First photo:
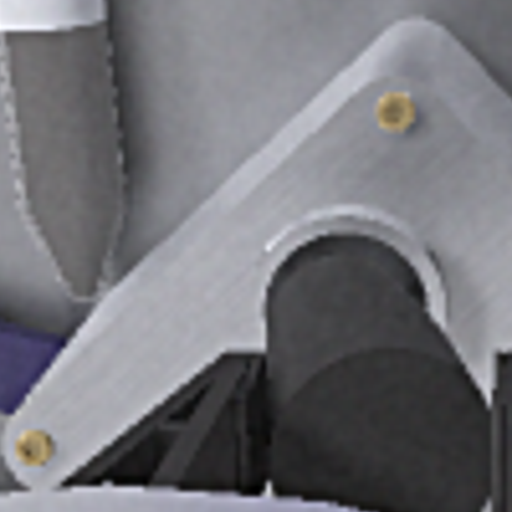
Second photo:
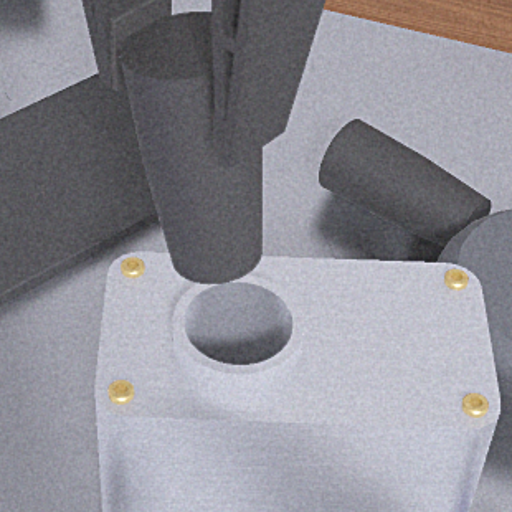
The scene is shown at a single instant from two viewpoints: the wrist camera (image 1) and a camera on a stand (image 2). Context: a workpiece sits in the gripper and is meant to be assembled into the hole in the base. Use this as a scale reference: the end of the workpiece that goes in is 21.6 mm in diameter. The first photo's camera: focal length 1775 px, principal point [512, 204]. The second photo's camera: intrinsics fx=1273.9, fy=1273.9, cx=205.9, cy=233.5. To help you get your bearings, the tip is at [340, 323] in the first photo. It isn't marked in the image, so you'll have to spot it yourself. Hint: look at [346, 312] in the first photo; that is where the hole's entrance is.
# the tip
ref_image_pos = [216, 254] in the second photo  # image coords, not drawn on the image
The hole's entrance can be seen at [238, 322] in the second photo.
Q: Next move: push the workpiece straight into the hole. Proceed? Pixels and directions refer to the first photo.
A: No. Tilt the workpiece's rear end 10 degrees to the left and 4 degrees away from the viewer, pivoting on its tip. Move the workpiece 6.0 mm away from the viewer. Then push it straight in.

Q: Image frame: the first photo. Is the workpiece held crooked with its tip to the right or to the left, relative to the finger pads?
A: Left
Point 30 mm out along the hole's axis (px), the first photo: [324, 386]
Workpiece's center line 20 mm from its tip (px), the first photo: [357, 375]
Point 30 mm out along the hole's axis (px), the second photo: [245, 218]
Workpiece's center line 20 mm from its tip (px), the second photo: [204, 169]
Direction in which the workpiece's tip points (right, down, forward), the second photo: [0.12, 0.78, 0.61]
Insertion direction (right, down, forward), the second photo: [-0.02, 0.70, 0.71]
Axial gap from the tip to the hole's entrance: 23.3 mm
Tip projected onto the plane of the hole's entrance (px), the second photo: [213, 333]
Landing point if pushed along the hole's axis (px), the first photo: [356, 271]
